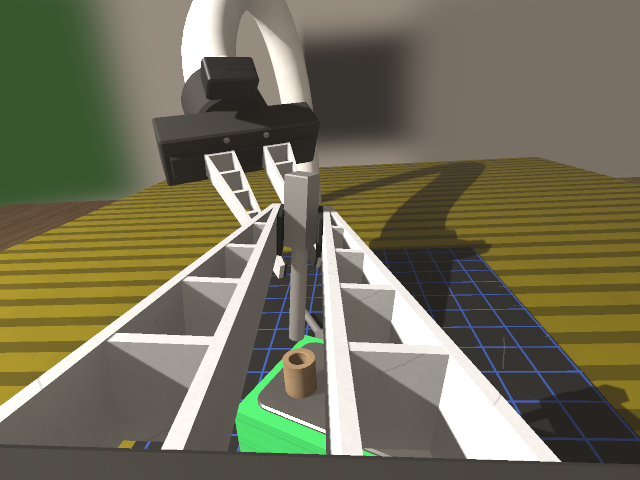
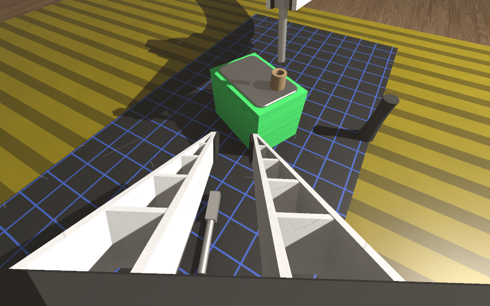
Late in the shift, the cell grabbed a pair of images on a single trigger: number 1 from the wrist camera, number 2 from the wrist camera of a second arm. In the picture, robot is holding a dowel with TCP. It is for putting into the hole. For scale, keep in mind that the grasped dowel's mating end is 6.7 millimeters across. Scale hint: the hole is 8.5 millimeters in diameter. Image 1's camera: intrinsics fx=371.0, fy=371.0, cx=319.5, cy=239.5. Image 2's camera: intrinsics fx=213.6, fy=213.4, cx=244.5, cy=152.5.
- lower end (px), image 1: (296, 337)
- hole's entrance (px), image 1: (298, 358)
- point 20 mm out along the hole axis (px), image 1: (295, 319)
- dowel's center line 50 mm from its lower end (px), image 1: (300, 229)
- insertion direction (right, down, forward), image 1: [0.06, 0.94, 0.34]
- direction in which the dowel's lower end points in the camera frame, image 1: [-0.05, 0.94, 0.34]
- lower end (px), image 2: (281, 61)
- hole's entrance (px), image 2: (279, 72)
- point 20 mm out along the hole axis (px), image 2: (282, 52)
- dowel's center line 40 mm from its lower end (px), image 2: (283, 11)
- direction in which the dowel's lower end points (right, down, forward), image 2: [0.09, 0.63, 0.77]
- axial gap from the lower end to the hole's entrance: 11 mm
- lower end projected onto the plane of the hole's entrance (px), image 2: (279, 72)
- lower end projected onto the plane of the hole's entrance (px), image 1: (298, 358)
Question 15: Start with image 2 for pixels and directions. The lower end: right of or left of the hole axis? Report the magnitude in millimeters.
0 mm
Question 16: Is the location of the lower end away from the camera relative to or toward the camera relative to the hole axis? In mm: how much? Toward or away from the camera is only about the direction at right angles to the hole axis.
0 mm
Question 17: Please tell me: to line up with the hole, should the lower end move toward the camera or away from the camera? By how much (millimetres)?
0 mm
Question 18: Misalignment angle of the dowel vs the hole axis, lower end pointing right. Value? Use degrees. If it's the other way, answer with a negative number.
6
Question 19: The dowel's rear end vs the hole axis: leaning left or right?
left
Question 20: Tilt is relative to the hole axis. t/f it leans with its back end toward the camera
false
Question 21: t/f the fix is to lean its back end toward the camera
true
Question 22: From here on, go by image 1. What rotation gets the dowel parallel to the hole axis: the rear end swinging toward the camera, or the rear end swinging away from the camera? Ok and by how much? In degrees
away, 1°
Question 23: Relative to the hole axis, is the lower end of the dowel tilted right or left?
left
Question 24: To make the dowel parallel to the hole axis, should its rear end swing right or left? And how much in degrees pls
left, 6°
